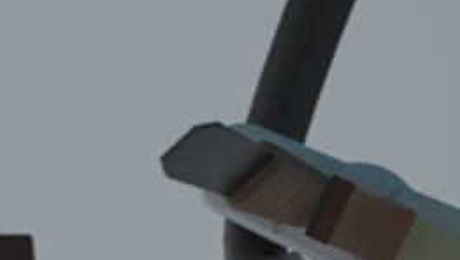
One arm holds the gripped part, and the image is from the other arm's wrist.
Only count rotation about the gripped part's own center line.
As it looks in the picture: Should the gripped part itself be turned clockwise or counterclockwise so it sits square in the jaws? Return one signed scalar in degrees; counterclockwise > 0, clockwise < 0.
25

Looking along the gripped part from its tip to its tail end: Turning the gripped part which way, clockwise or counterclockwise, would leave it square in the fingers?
counterclockwise

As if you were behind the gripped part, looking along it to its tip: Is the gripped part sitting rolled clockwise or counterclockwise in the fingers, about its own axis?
counterclockwise

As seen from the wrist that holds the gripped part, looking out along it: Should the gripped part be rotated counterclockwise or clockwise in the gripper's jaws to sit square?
clockwise
